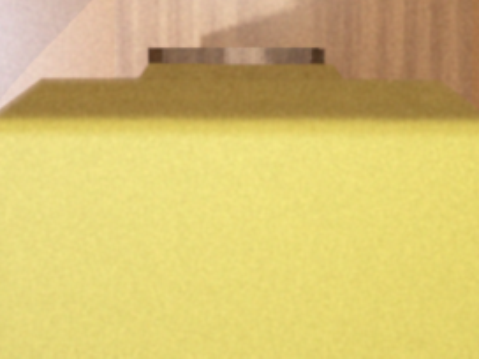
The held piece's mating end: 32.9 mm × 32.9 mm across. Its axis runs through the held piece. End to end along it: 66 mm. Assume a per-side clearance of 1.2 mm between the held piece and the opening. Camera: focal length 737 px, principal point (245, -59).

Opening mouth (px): (236, 135)
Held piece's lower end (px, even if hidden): (240, 153)
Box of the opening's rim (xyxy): [147, 47, 325, 223]
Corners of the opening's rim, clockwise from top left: (148, 47), (325, 47), (324, 223), (147, 223)
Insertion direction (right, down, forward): [-0.01, -0.01, 1.00]
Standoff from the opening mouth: 14.2 mm
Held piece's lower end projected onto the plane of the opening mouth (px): (240, 132)
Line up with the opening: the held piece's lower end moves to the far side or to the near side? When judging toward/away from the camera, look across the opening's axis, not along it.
Far side
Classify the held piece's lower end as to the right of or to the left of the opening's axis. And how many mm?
Right, 0.8 mm
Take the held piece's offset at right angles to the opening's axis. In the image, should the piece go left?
Yes
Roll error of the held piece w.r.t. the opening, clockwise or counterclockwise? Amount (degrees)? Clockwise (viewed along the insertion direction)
0°
